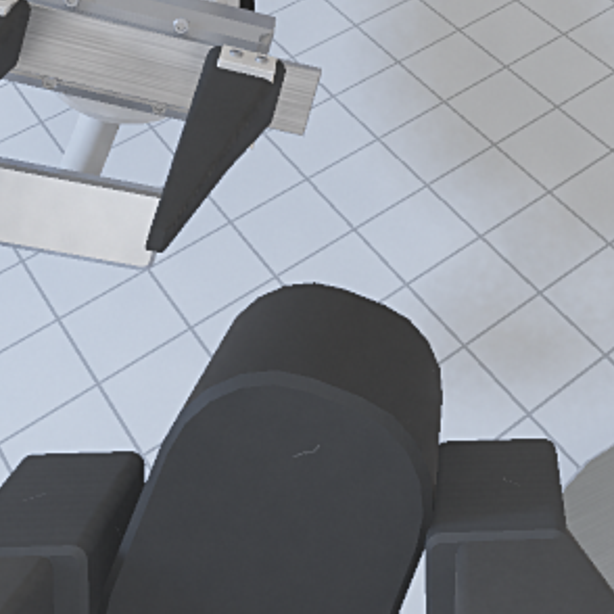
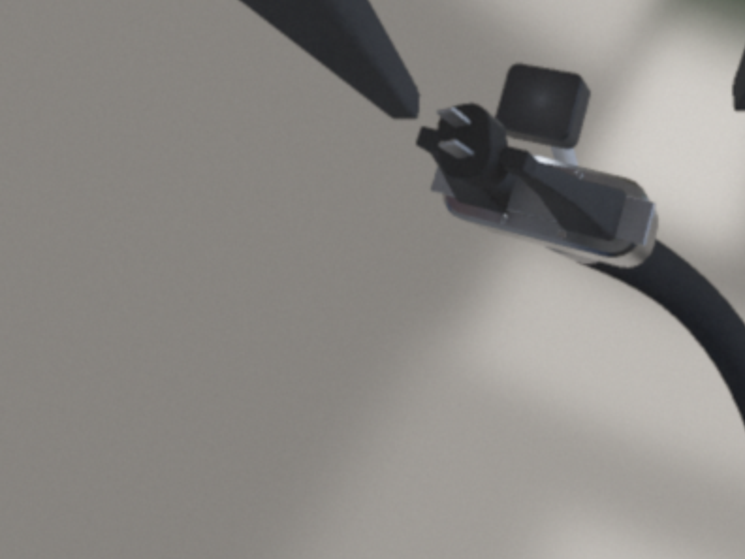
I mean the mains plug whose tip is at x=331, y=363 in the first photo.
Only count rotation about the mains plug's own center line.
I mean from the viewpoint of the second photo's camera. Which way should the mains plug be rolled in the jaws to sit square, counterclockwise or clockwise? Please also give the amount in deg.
23 degrees clockwise

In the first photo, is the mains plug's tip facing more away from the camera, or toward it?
Away

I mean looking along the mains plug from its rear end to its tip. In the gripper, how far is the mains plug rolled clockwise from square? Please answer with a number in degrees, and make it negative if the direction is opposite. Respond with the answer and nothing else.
23
